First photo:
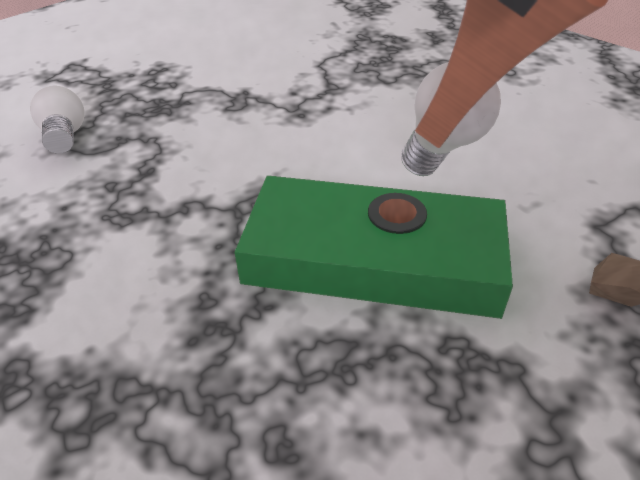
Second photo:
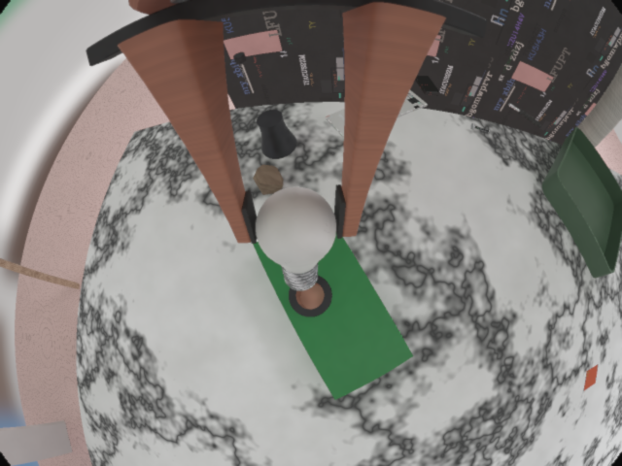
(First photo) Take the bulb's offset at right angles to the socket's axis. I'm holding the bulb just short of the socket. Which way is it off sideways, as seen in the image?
Right.
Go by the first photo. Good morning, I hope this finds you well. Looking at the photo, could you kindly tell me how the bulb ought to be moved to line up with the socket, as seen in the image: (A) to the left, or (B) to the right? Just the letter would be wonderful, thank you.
A
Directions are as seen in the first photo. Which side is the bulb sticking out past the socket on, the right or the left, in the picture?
right
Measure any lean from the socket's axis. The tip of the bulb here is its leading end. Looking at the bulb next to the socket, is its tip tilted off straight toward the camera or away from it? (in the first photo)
Its tip is tilted off away from the camera.
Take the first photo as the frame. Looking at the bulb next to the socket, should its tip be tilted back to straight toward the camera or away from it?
Its tip should be tilted back toward the camera.
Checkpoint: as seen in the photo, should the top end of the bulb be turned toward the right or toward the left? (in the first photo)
left
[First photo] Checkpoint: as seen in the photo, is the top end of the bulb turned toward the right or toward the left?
right
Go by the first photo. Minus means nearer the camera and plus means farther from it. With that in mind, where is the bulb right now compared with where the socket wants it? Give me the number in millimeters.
-2.8 mm
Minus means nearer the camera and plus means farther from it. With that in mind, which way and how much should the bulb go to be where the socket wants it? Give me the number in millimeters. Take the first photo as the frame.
+2.8 mm
